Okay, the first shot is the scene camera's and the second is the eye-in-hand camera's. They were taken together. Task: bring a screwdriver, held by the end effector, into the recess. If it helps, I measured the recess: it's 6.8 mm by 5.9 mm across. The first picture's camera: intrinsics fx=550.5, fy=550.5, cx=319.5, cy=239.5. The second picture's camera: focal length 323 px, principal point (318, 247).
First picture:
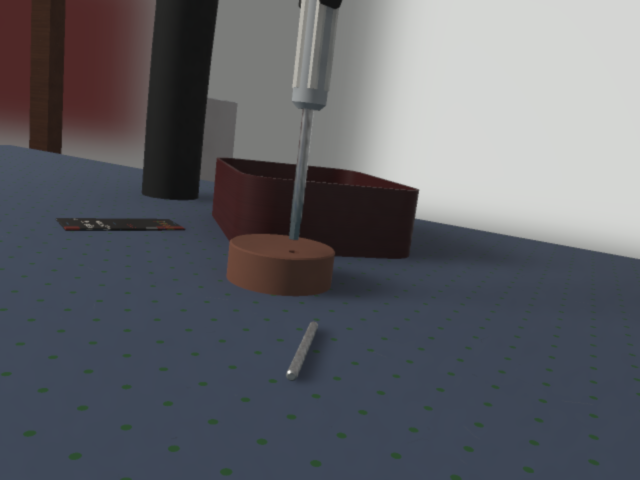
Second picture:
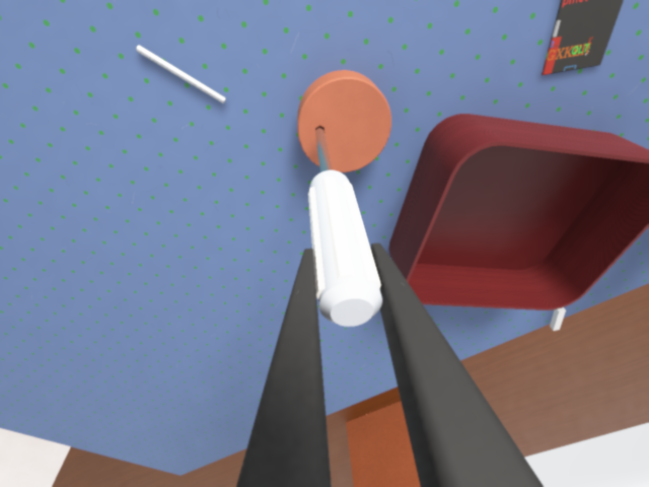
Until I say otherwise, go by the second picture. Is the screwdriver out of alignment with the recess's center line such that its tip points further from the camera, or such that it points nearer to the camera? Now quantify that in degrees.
0.0 degrees
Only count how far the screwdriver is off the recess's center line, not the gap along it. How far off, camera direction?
1.5 mm too close to the camera.
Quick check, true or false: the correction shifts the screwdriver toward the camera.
False
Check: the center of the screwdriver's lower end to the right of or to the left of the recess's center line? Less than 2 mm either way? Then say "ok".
ok
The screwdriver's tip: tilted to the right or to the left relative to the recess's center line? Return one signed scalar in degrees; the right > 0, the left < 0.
0.0
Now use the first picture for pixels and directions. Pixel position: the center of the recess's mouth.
(294, 251)
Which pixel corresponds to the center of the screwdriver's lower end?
(293, 239)
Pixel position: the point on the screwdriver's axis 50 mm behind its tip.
(304, 147)
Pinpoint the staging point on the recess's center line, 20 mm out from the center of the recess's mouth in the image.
(298, 216)
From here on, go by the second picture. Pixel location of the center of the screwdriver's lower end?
(319, 132)
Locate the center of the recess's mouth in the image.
(320, 130)
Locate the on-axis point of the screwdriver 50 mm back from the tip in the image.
(325, 167)
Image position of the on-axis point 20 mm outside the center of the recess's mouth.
(322, 142)
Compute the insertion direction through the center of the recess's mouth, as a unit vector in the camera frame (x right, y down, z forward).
[-0.06, -0.63, 0.78]
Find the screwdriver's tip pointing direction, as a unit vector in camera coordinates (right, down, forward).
[-0.06, -0.63, 0.78]
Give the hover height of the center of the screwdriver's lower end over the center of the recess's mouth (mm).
7.3 mm
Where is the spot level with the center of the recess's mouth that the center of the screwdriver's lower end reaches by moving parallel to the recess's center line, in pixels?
(318, 128)
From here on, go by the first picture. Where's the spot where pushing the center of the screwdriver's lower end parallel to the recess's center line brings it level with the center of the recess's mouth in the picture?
(292, 252)
